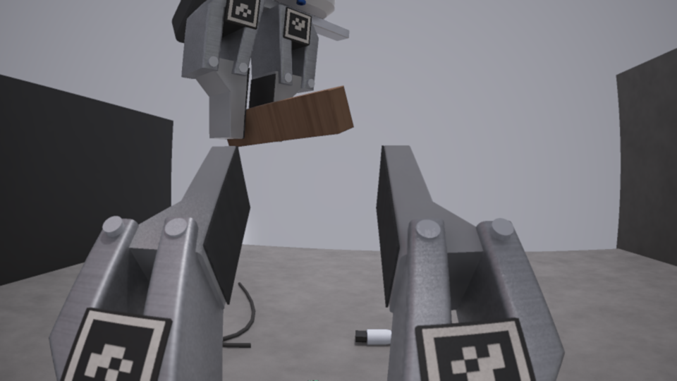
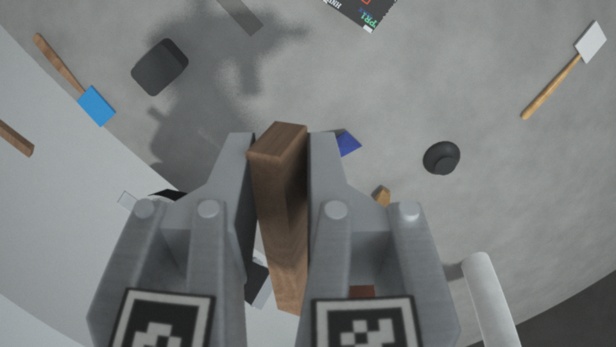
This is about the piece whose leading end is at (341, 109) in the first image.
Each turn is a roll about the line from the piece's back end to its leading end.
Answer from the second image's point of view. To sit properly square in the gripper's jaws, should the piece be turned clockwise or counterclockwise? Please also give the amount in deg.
counterclockwise, 22°
